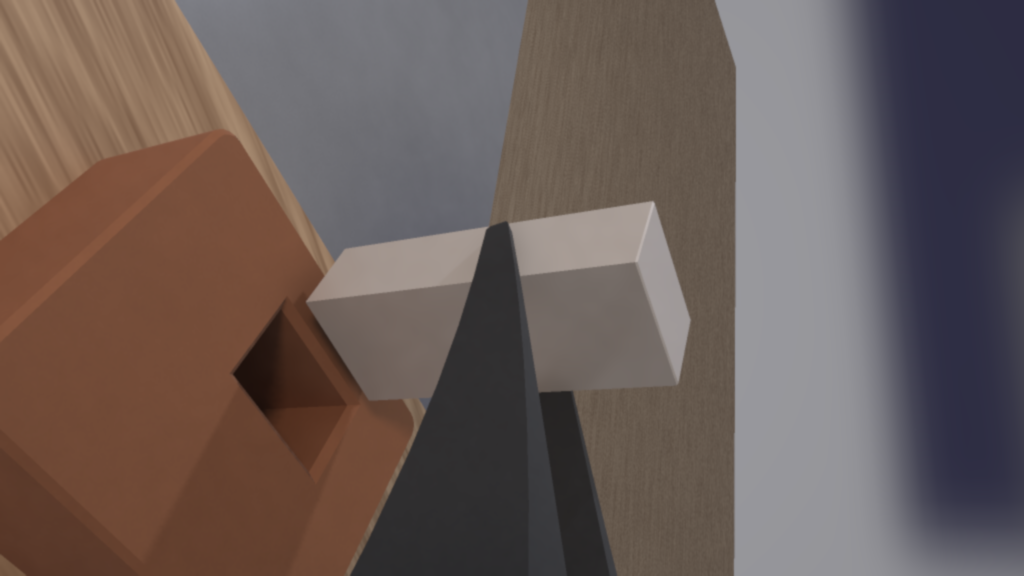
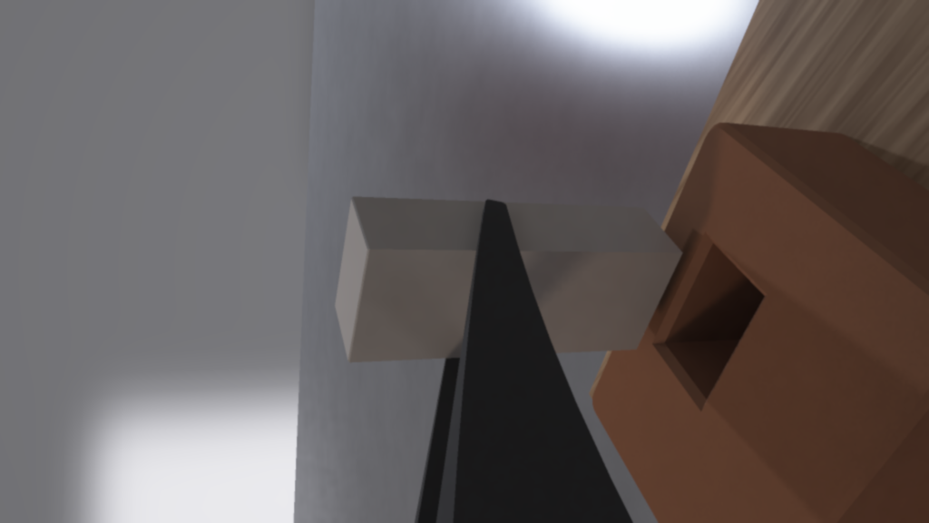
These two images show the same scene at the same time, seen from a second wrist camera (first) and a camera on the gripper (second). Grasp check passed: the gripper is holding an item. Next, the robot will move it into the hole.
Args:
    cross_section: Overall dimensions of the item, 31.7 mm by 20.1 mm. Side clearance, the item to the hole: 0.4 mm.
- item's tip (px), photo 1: (355, 325)
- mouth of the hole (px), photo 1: (301, 390)
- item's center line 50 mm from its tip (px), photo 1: (542, 306)
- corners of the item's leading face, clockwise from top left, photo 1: (343, 249), (399, 345), (367, 400), (304, 302)
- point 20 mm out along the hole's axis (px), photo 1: (372, 386)
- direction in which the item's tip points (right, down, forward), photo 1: [-0.89, 0.10, 0.44]
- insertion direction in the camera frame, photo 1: [-0.89, 0.10, 0.44]
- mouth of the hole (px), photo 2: (703, 321)
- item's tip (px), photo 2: (641, 279)
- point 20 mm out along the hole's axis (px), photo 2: (633, 324)
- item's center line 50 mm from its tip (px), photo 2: (463, 279)
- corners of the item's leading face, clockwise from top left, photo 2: (644, 207), (683, 252), (637, 349), (604, 301)
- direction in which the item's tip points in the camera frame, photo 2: [0.93, 0.00, 0.36]
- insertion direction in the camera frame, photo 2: [0.93, 0.00, 0.36]
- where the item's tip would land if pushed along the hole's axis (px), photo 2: (660, 278)
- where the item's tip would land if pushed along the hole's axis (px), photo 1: (335, 327)

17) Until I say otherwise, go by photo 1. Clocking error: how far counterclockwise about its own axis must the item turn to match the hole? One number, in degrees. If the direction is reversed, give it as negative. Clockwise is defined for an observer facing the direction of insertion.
1

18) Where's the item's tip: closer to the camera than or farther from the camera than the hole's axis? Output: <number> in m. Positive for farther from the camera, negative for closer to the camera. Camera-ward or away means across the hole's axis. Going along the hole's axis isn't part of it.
0.014

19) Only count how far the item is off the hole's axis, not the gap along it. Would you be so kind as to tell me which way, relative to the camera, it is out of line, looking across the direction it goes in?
Away from the camera
